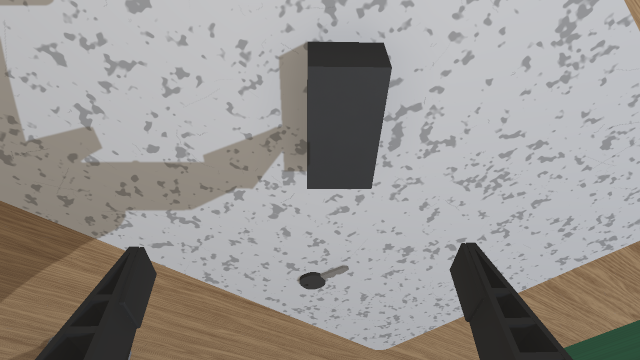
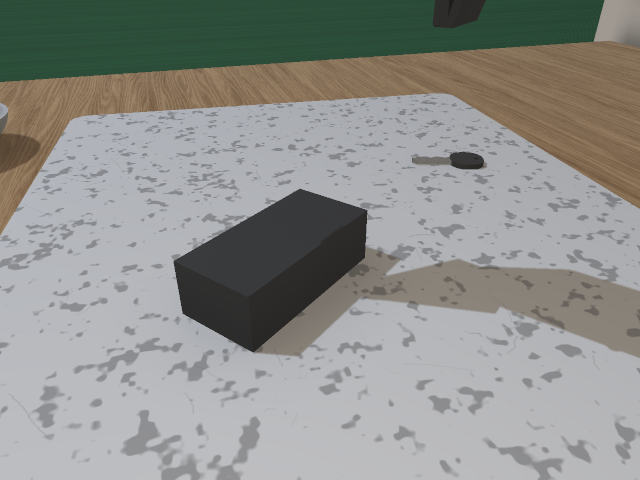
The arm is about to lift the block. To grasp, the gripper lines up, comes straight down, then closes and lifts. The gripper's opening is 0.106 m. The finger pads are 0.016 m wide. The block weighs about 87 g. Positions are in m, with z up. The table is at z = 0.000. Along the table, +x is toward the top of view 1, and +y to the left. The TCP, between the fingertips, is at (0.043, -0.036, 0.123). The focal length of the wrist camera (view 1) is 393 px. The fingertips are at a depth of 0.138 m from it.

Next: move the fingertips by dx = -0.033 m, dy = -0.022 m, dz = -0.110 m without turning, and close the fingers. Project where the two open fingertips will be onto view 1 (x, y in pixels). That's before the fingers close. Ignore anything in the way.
(255, 138) and (428, 137)

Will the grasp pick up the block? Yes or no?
Yes

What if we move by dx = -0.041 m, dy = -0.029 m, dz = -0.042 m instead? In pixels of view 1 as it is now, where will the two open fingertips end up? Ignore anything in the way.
(257, 235) and (468, 232)

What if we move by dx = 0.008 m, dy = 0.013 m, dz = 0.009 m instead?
(92, 271) and (427, 266)

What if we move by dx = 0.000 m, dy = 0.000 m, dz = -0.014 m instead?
(162, 228) and (444, 225)

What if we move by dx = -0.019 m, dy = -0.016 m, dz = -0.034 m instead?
(222, 219) and (460, 216)

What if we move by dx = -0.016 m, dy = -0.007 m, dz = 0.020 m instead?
(170, 339) and (480, 332)

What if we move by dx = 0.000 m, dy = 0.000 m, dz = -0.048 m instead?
(181, 167) and (424, 166)

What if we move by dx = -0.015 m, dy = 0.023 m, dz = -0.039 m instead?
(133, 207) and (372, 205)
